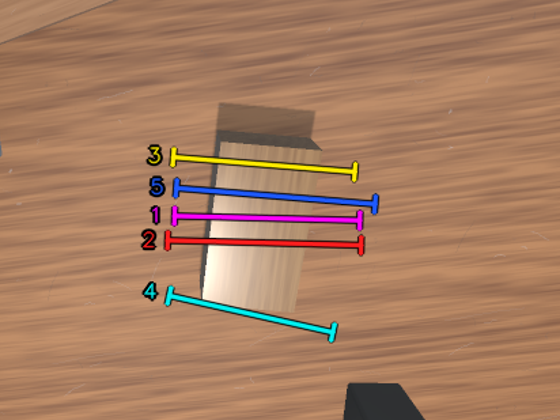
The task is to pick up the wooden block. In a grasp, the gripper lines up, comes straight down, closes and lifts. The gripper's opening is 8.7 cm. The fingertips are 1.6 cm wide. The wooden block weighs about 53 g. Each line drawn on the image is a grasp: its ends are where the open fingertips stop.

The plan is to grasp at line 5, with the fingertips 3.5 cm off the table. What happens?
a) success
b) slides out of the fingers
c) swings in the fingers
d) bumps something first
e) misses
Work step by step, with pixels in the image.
Open fingertips: [176, 188] and [375, 204]
Way in: clear.
Between the pads: nothing. They close 1.1 cm short of it.
Answer: e
